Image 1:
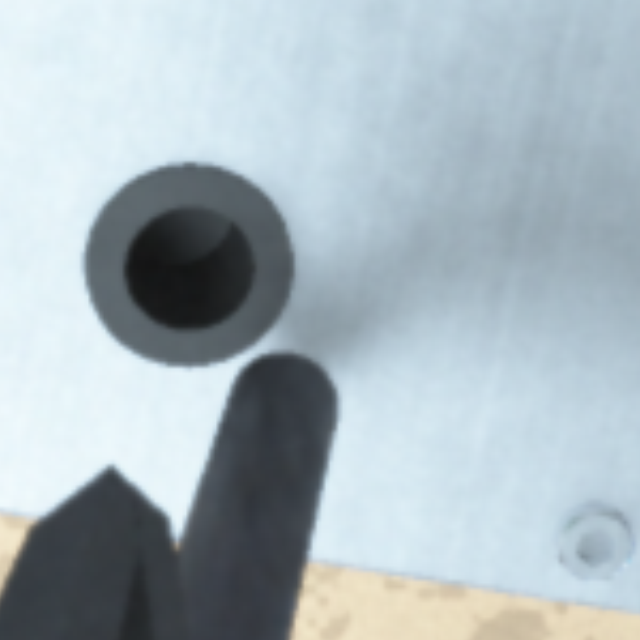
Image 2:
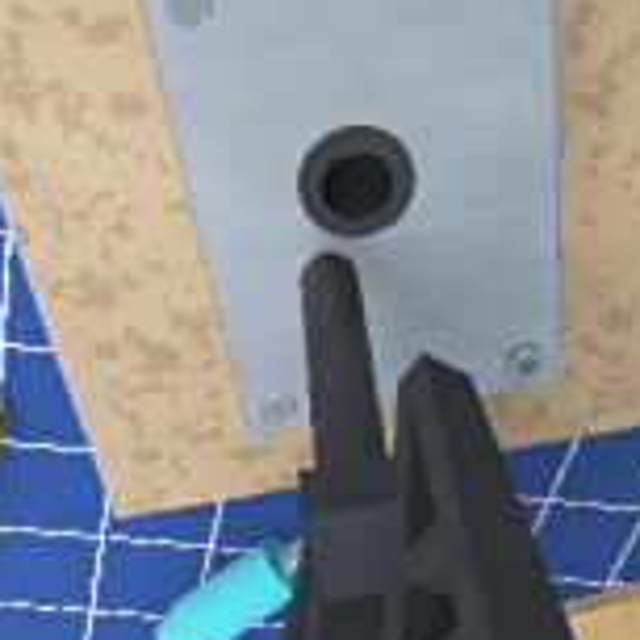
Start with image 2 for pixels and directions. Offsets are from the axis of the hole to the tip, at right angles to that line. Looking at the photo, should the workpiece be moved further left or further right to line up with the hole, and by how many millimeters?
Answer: Further right, 5 mm

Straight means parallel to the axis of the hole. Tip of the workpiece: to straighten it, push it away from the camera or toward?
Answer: Toward

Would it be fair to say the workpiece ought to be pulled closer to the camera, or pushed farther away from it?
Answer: pulled

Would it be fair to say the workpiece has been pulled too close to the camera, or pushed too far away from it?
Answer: pushed
